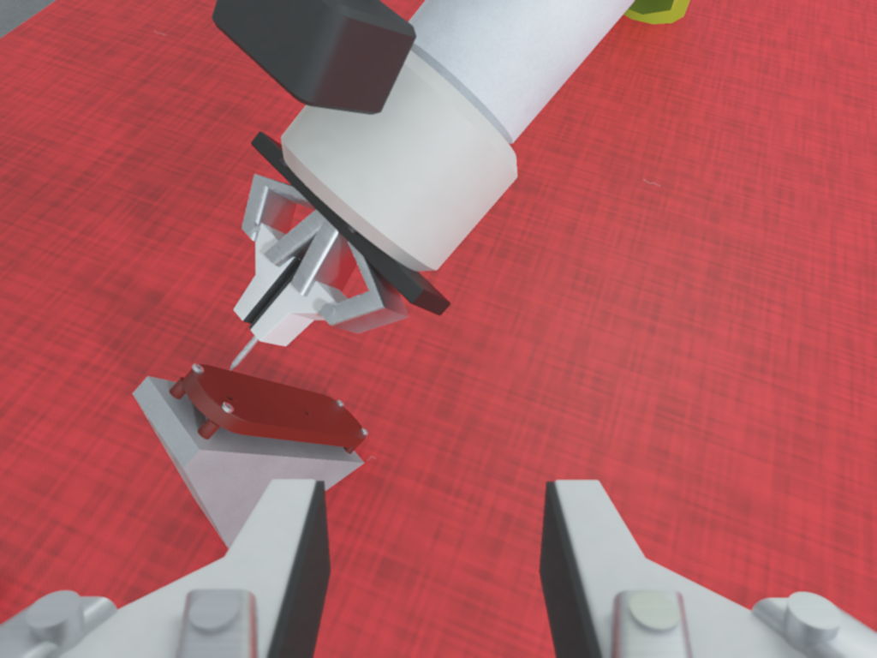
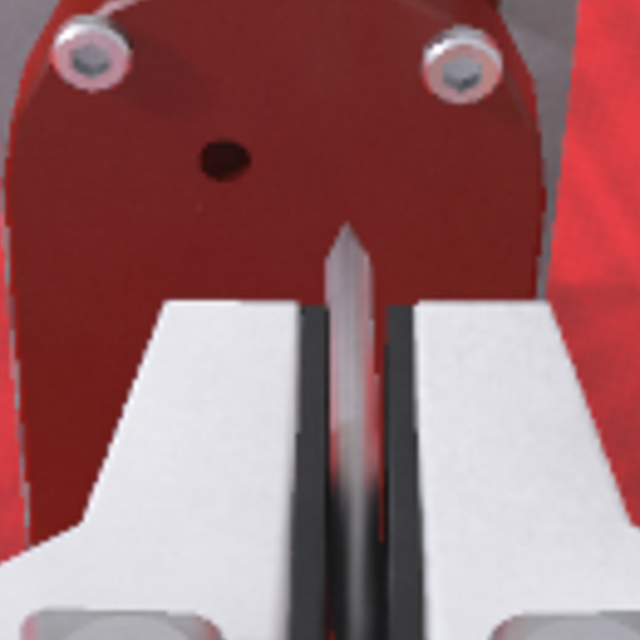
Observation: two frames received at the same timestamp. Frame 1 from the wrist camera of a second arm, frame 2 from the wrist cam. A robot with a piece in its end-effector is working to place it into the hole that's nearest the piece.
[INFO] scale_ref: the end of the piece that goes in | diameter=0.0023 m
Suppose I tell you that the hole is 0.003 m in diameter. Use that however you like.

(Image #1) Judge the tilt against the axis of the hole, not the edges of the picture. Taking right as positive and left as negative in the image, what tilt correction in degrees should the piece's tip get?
-1.9°
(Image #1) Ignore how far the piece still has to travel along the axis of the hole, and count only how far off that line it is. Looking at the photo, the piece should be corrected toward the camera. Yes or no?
Yes
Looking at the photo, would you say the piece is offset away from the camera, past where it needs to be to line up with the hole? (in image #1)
Yes
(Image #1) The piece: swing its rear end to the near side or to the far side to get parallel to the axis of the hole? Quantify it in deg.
far side, 1.0°
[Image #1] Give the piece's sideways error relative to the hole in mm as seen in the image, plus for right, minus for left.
-6.1 mm
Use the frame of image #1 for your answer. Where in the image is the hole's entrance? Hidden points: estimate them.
[228, 397]
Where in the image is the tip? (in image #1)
[229, 370]
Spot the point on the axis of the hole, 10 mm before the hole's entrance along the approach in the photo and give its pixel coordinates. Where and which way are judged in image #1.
[247, 376]
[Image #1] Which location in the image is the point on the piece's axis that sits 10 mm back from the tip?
[247, 349]
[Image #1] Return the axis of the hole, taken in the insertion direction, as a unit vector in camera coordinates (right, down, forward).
[-0.68, 0.73, 0.08]
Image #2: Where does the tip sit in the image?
[347, 226]
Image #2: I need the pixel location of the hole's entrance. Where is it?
[224, 161]
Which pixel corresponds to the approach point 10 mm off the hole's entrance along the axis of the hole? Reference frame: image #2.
[214, 273]
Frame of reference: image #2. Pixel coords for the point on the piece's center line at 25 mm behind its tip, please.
[356, 559]
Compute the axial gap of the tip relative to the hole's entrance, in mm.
6.6 mm
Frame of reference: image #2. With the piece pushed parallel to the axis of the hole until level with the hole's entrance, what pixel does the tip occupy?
[347, 153]
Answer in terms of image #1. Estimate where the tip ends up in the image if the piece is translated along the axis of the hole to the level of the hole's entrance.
[217, 383]
